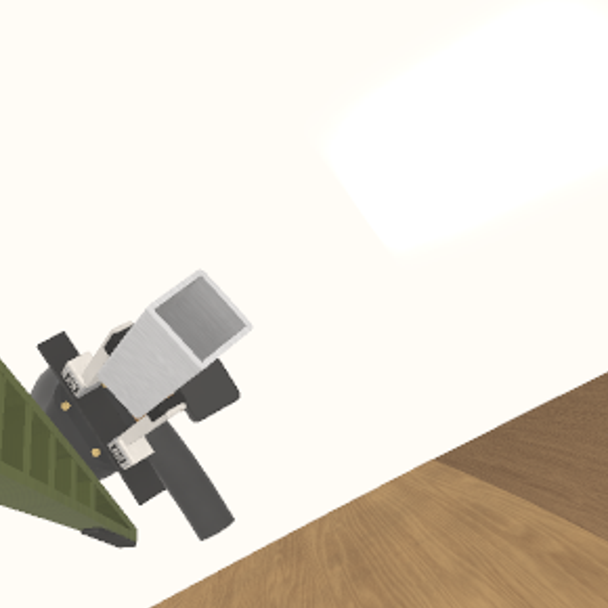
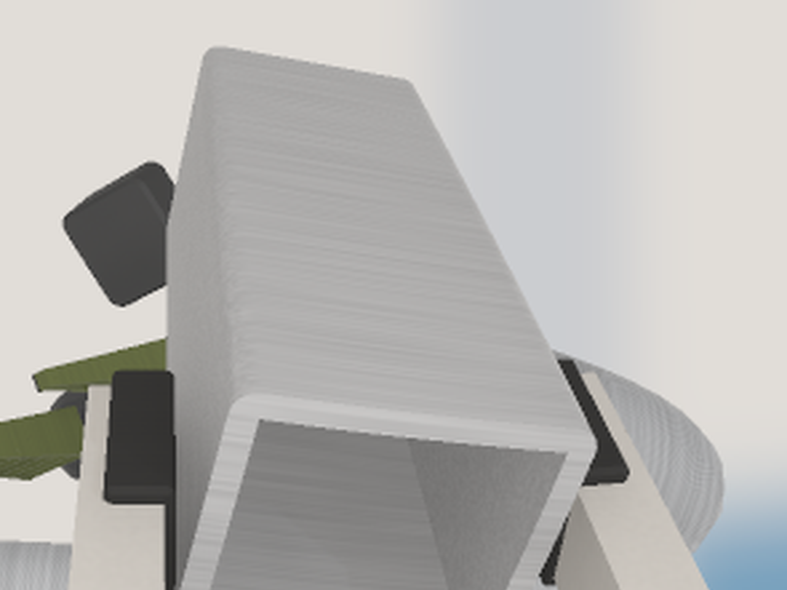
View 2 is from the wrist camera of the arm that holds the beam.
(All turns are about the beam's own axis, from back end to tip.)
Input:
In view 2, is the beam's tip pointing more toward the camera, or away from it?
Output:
Away
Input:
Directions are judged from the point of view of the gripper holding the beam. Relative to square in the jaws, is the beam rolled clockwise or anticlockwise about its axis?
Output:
Clockwise
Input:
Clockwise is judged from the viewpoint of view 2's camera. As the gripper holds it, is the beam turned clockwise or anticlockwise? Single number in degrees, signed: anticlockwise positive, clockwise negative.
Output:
-11
